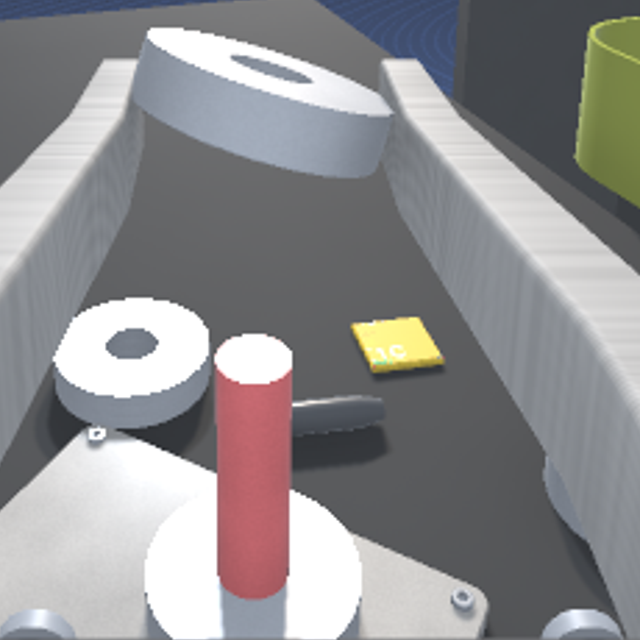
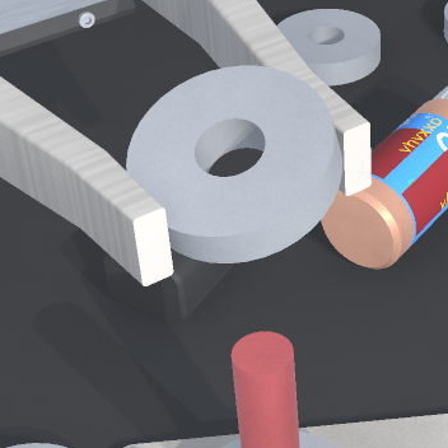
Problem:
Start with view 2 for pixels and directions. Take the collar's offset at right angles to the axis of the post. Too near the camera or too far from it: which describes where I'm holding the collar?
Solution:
Too far from it.
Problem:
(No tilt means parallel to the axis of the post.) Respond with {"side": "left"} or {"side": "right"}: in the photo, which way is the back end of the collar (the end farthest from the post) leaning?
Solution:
{"side": "left"}
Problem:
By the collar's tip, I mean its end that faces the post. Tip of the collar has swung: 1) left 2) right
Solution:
2
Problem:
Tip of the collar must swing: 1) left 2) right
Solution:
1
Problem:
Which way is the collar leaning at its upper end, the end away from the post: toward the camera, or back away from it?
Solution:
Toward the camera
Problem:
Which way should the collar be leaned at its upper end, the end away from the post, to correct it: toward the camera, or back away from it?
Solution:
Back away from it
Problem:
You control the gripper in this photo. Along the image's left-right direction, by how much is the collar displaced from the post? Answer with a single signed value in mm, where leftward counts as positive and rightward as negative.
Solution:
+1 mm
